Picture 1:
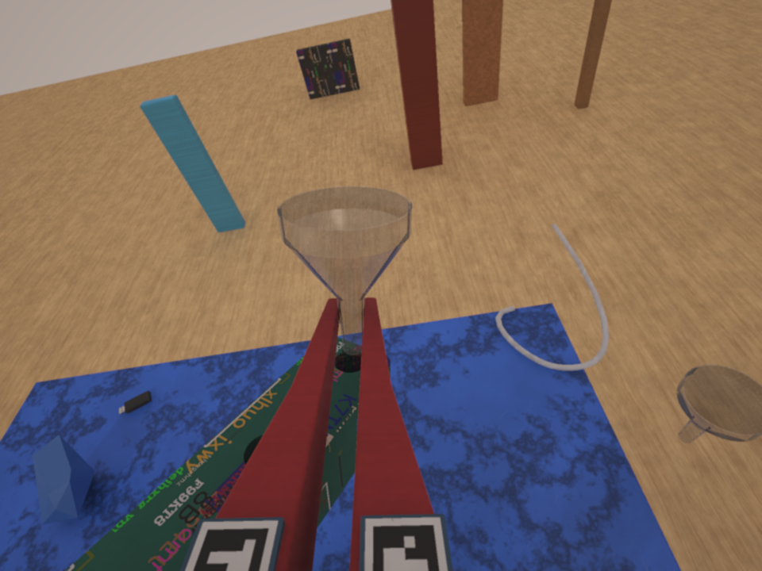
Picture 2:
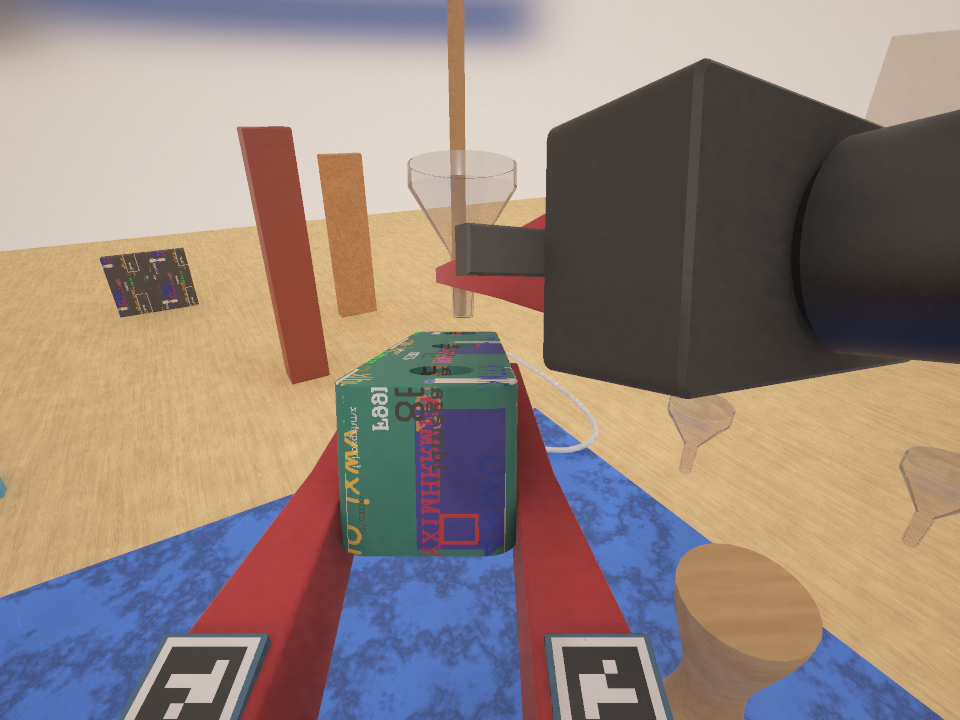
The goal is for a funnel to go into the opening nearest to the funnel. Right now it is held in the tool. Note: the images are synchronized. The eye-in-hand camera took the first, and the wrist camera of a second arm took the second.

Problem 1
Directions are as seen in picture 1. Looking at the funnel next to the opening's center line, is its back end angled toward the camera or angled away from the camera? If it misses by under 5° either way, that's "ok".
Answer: ok

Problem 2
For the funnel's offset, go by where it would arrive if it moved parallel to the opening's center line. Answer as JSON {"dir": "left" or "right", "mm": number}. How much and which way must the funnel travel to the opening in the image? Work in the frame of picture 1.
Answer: {"dir": "left", "mm": 1.8}

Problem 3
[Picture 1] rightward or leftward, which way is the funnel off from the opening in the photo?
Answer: rightward

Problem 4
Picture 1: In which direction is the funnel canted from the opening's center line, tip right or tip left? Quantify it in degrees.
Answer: 0°
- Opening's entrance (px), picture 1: (350, 361)
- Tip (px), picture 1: (353, 348)
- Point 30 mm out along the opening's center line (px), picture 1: (347, 309)
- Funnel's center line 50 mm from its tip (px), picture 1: (348, 253)
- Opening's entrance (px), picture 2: (460, 333)
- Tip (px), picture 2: (463, 317)
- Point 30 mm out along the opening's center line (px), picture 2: (459, 270)
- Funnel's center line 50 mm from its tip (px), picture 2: (462, 211)
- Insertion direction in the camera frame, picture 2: [0.00, 0.99, 0.14]
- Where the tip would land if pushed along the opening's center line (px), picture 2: (463, 333)
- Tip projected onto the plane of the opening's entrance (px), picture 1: (354, 360)

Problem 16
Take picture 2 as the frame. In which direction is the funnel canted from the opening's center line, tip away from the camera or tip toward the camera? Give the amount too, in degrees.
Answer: 0°
